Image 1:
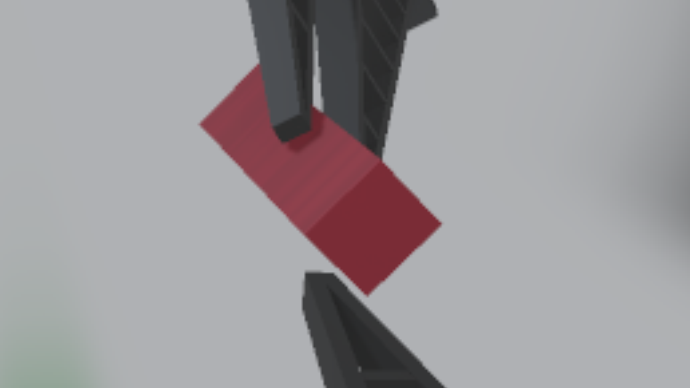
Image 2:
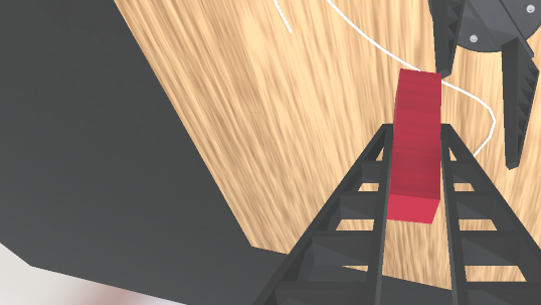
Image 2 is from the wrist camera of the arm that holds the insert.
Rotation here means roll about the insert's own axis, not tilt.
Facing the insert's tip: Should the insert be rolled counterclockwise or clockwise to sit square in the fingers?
clockwise
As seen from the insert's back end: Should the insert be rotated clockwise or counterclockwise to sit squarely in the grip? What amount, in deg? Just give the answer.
counterclockwise, 8 deg
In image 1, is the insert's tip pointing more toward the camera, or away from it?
toward
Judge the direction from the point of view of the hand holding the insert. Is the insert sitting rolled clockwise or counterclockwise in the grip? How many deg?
clockwise, 8 deg
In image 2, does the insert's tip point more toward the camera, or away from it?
away
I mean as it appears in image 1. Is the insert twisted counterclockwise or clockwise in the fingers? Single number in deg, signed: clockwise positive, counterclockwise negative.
-8
